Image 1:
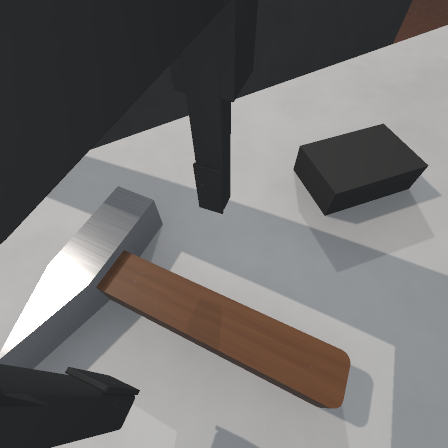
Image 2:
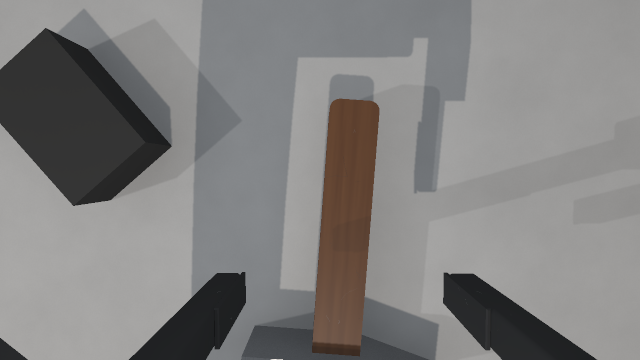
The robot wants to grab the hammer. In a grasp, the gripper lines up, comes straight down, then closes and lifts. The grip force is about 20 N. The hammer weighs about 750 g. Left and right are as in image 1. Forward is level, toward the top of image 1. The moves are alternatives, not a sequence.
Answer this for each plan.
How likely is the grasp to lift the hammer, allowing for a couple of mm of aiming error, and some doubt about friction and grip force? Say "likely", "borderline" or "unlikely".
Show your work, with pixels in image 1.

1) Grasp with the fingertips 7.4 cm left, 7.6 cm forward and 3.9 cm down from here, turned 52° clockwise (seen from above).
Open fingertips: (34, 221) and (156, 192)
Their height above the table: 1.4 cm
Way in: clear.
The fingers overlap it by 1.7 cm from their tips.
They meet a corner or a slope.
That's too steep for friction to hold.
Answer: unlikely

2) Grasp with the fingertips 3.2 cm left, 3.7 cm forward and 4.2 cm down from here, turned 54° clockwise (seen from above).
Open fingertips: (76, 269) and (208, 237)
Their height above the table: 1.1 cm
Way in: a finger hits the hammer at (60, 266).
Answer: unlikely
